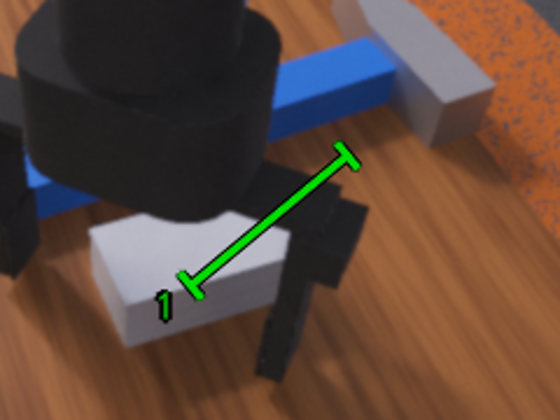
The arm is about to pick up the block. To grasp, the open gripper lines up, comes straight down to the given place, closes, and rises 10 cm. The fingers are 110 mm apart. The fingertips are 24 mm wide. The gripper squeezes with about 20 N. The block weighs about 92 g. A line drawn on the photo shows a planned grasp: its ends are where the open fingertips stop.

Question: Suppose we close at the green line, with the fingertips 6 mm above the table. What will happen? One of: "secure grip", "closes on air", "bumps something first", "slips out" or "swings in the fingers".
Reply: bumps something first
